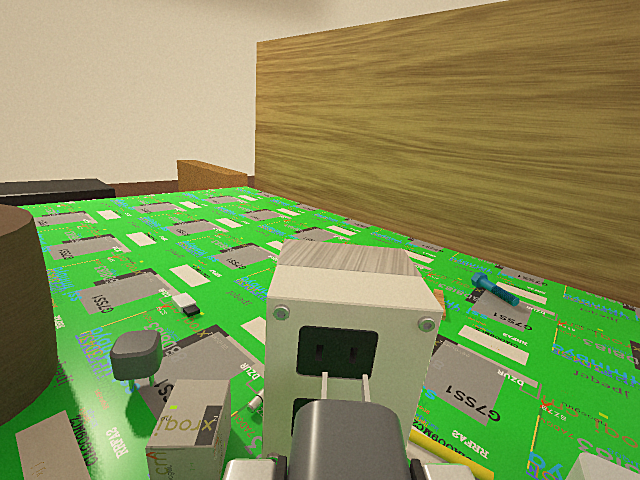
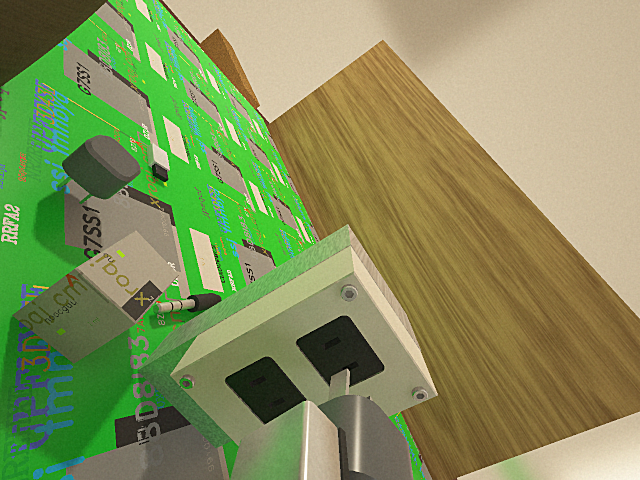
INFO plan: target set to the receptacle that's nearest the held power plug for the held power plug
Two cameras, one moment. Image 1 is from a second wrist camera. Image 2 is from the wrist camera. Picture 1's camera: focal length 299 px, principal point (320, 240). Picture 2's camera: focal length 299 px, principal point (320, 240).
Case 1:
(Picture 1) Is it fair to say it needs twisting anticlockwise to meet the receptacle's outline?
No
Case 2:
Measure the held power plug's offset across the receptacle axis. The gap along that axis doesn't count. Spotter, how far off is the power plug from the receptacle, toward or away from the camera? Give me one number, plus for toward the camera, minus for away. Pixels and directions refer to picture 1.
+2.8 mm
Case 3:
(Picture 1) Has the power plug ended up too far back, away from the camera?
No
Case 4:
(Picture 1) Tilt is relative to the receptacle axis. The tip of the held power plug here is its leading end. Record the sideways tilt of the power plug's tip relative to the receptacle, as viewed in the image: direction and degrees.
Right, 3.1°
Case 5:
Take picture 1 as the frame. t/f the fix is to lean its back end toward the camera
true
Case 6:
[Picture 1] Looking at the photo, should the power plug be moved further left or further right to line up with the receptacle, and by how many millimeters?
Further left, 2.1 mm
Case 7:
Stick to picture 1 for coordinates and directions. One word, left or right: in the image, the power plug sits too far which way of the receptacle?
right
